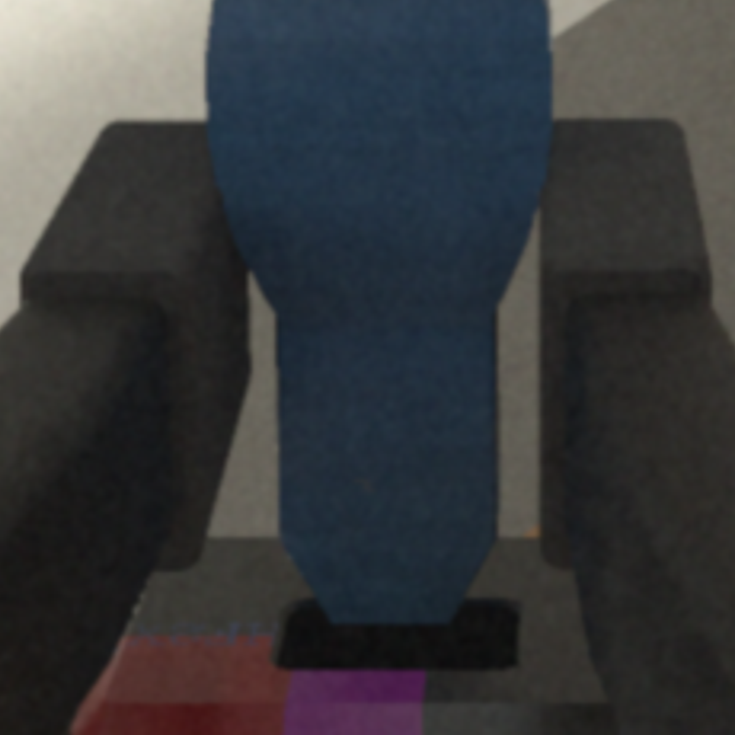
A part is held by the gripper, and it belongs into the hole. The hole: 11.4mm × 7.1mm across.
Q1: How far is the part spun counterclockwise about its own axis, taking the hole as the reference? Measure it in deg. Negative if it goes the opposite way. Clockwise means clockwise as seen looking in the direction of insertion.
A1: 0.4
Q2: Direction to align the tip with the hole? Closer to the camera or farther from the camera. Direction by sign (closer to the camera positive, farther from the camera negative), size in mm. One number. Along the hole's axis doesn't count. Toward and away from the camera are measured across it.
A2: -0.9
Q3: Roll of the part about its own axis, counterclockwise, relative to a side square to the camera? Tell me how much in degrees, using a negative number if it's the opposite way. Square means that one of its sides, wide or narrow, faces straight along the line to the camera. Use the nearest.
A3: -3.7
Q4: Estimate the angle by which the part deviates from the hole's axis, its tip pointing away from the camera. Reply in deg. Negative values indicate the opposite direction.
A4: 0.0
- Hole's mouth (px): [400, 633]
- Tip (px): [393, 607]
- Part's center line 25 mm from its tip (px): [386, 90]
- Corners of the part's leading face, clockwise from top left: [336, 593], [453, 592], [451, 622], [330, 623]
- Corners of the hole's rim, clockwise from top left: [289, 600], [520, 600], [518, 668], [272, 668]
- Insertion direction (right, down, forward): [0.00, 0.99, 0.12]
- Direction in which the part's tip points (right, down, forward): [0.00, 0.99, 0.12]
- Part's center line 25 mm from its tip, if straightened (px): [387, 90]
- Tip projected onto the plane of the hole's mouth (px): [393, 642]
